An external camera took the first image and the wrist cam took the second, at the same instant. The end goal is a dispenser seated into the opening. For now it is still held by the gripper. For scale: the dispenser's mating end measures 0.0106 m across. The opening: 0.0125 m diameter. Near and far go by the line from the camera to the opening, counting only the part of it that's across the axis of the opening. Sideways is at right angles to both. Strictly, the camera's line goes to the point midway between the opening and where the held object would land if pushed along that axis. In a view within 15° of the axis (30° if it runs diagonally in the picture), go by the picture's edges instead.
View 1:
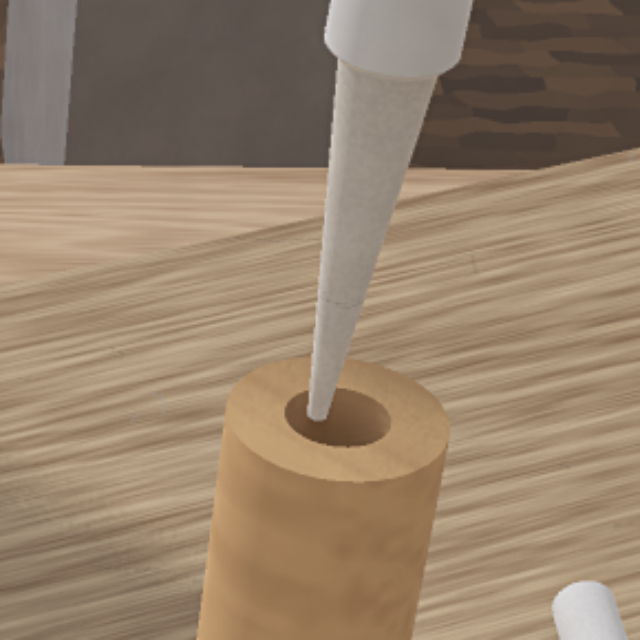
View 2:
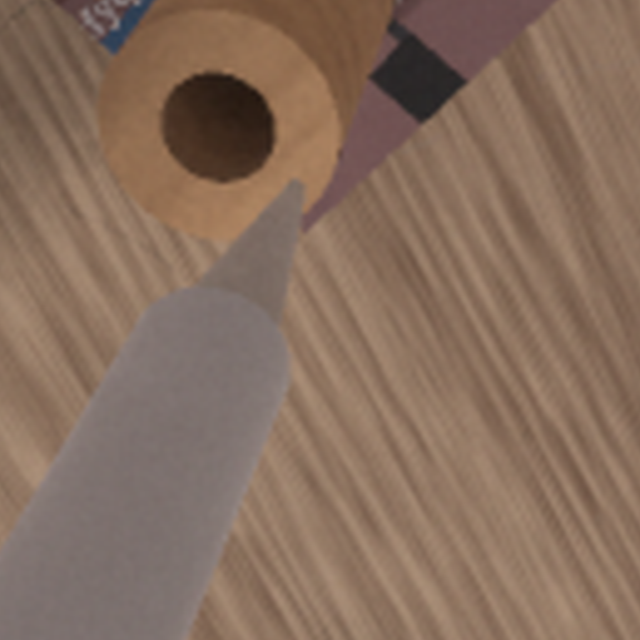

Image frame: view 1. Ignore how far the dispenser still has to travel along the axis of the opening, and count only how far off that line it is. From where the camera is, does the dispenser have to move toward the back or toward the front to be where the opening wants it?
back
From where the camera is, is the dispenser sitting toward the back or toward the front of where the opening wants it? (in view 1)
front
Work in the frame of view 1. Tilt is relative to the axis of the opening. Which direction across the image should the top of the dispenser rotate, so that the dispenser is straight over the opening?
Left
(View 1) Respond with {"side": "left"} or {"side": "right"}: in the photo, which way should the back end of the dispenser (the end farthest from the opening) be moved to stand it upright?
{"side": "left"}
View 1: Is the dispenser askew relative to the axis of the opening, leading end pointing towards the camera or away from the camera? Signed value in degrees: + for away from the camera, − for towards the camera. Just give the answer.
-1
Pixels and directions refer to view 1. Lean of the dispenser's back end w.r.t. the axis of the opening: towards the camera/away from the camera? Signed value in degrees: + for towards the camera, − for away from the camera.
-1
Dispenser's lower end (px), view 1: [316, 415]
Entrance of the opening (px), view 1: [337, 417]
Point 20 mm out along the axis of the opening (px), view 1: [360, 269]
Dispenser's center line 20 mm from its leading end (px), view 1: [348, 262]
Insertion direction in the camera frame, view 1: [-0.02, 0.78, 0.63]
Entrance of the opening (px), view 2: [218, 128]
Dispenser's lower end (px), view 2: [296, 189]
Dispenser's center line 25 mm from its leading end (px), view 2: [253, 275]
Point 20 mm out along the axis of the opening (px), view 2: [181, 197]
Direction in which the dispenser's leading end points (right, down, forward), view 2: [0.04, -0.44, 0.90]
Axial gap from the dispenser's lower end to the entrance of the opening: 6.2 mm
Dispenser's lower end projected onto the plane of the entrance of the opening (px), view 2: [304, 167]
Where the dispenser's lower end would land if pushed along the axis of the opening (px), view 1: [310, 460]
